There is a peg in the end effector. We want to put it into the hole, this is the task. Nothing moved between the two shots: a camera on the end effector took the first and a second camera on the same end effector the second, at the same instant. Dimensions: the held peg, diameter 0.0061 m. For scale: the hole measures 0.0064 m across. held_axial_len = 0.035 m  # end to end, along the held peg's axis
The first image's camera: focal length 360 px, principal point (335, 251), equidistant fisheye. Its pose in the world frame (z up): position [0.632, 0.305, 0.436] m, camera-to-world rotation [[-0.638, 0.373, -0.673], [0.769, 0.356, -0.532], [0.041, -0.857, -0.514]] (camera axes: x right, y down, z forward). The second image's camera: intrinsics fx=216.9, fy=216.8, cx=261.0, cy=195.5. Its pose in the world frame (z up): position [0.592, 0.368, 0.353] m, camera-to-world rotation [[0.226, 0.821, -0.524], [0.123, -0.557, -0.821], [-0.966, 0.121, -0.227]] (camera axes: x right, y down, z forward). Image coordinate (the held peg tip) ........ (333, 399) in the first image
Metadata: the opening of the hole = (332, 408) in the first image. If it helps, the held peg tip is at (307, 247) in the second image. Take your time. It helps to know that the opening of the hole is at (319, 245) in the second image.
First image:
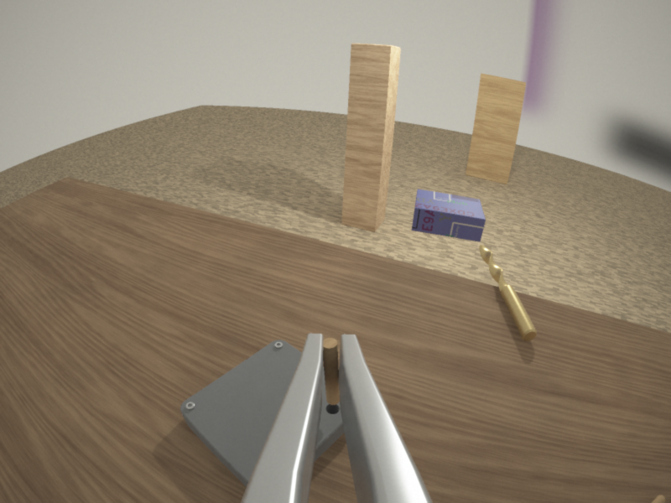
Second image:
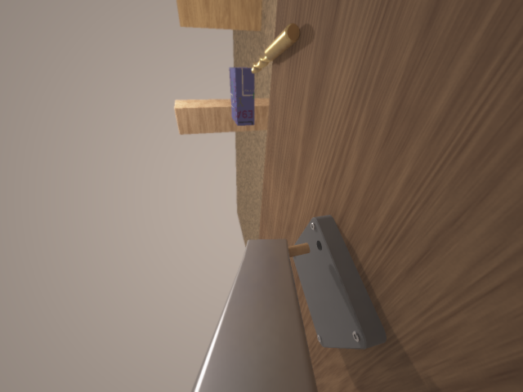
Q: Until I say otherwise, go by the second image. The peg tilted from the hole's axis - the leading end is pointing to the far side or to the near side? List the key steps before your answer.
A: If it were straight, the peg would be seen about 67° from end-on
It's seen about 73° from end-on
Its rear end leans 73 - 67 = 6° to the far side, so its leading end points to the near side
So: Near side
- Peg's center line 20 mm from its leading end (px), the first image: (331, 369)
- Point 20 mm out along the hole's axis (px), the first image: (334, 383)
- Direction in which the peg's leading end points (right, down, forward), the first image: [0.04, 0.89, 0.46]
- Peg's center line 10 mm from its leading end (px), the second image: (292, 251)
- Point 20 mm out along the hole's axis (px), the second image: (288, 251)
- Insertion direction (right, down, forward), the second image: [0.97, -0.12, 0.23]
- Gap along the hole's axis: 7.5 mm
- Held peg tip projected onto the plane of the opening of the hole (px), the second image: (319, 245)
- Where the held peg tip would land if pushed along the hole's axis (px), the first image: (332, 408)
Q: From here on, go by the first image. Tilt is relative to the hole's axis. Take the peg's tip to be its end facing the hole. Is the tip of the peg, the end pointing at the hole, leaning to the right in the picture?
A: Yes
